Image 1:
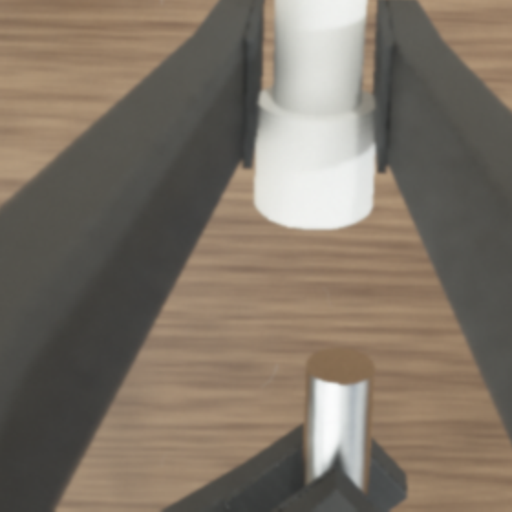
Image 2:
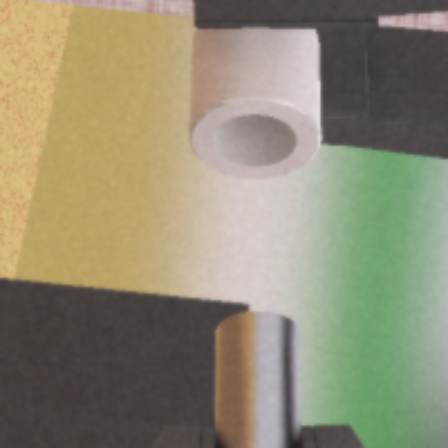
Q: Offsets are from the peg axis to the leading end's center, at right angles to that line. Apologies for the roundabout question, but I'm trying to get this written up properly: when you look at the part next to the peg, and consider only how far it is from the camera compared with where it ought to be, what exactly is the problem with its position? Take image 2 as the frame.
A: It's too close to the camera

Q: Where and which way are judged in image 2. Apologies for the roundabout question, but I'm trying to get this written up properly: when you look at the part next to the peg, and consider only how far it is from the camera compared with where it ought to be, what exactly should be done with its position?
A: Move it farther from the camera

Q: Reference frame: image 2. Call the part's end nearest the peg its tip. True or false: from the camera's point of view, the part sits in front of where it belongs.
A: True
